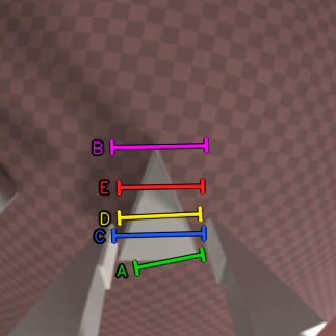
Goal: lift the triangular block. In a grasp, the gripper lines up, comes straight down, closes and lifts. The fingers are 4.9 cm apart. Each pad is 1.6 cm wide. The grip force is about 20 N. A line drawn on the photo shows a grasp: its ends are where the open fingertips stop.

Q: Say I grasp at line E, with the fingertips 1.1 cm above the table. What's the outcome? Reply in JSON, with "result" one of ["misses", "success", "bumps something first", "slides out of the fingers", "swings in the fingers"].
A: {"result": "success"}
